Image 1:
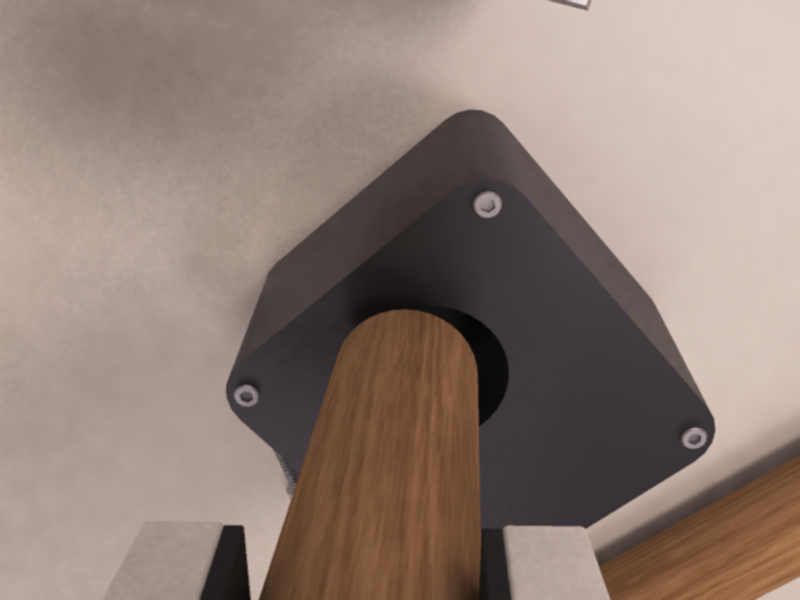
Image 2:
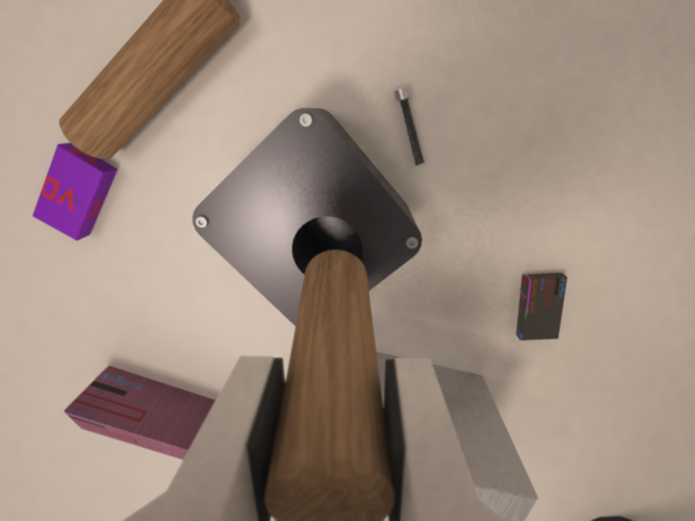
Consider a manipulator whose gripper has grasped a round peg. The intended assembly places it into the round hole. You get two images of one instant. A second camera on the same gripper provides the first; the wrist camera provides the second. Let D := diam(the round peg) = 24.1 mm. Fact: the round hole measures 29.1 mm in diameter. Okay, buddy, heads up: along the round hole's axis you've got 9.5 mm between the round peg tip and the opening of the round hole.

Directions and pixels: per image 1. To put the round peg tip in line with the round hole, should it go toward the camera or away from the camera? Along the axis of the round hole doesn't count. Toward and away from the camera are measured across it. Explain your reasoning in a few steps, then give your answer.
Image 1: tip at (406, 370), round hole at (429, 376)
Image 2: tip at (335, 275), round hole at (327, 251)
Let g be the gap along the axis, d the offset away from image 1's camera, and s the offset to the right in image 1
s ≈ -4.1 mm
In image 1 it looks -1.0 mm out along the axis: 0.52 g + 0.86 d + 0.02 s = -1.0
In image 2 it looks 8.6 mm out along the axis: 0.35 g - 0.91 d + 0.22 s = 8.6
Solving: g = 9.5 mm, d = -6.8 mm
So: Away
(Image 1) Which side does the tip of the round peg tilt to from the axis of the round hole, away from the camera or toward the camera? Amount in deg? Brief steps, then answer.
If it were straight, the round peg would be seen about 31° from end-on
It's seen about 26° from end-on
Its rear end leans 31 - 26 = 5° toward the camera, so its tip points away from the camera
So: Away, 5°
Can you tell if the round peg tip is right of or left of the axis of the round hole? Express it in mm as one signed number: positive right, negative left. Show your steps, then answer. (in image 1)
Tip at (406, 370), round hole at (429, 376)
Gap along the axis ≈ 9.5 mm
Pushed straight in, it lands at (407, 343)
Its miss has a component of 22.5 px left
Scale that way ≈ 5.47 px/mm
Offset = 22.5 / 5.47 = 4.1 mm
So: -4.1
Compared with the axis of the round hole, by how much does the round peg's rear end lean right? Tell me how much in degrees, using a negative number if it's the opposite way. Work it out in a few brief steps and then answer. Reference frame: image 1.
Tip at (406, 370)
50 mm back along its center line: (379, 552)
If it were straight, that would be at (399, 581)
The difference has a component of 19.3 px left
At about 8.3 px/mm, that's 19.3 / 8.3 = 2.3 mm
Its rear end leans asin(2.3 / 50) = 3° that way, so its tip points right
So: -3
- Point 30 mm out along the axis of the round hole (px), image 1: (430, 476)
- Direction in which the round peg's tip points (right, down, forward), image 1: [0.08, -0.36, 0.93]
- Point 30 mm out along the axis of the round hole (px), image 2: (319, 281)
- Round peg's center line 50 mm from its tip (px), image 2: (333, 362)
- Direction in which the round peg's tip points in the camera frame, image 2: [-0.01, -0.44, 0.90]
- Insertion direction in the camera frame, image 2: [0.03, -0.36, 0.93]
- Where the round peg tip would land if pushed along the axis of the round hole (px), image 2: (337, 266)
